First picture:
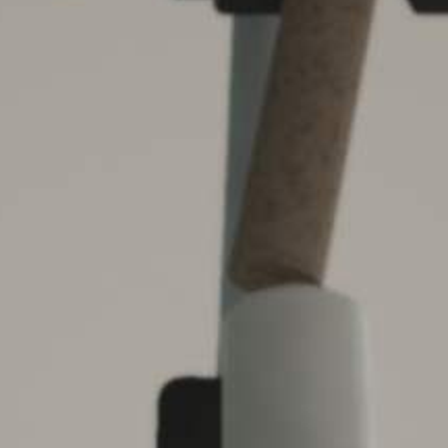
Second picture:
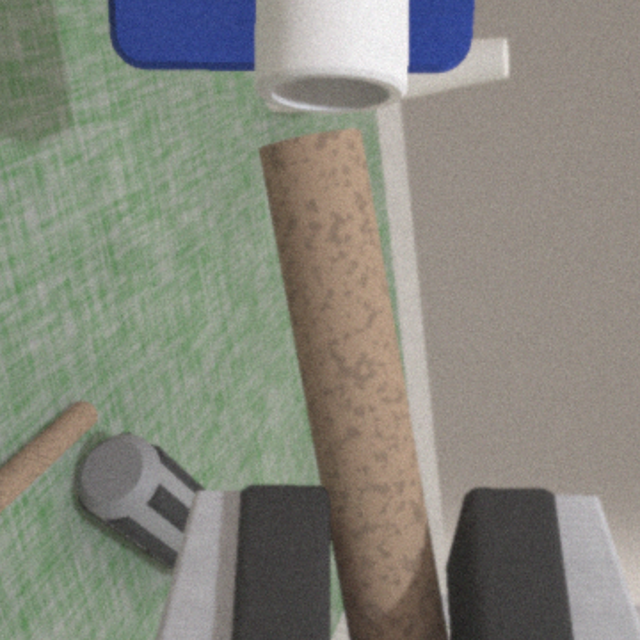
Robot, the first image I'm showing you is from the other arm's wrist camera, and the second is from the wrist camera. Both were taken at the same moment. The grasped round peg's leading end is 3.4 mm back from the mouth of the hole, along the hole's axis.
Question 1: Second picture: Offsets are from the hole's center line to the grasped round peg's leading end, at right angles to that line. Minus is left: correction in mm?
1.5 mm
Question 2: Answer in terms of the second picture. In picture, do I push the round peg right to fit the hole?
Yes
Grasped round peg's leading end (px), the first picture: (274, 282)
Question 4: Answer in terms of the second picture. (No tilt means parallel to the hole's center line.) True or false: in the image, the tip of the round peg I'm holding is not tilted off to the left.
False
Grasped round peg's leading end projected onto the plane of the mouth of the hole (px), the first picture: (275, 319)
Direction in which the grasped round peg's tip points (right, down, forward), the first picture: [-0.19, 0.95, -0.25]
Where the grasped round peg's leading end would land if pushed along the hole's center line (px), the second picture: (310, 94)
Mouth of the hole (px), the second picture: (330, 95)
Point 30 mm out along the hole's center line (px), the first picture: (286, 19)
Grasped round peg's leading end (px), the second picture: (309, 140)
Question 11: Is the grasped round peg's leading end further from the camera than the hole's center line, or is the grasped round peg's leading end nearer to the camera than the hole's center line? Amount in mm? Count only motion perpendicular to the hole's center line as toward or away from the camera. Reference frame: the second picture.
0.0 mm
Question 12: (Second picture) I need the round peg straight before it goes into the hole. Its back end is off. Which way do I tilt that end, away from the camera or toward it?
Toward the camera.
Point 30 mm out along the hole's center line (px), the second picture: (325, 496)
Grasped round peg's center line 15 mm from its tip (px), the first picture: (306, 117)
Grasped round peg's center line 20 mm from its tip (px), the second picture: (356, 400)
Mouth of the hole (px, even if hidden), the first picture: (294, 319)
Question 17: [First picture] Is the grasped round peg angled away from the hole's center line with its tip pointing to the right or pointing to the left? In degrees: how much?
12° left
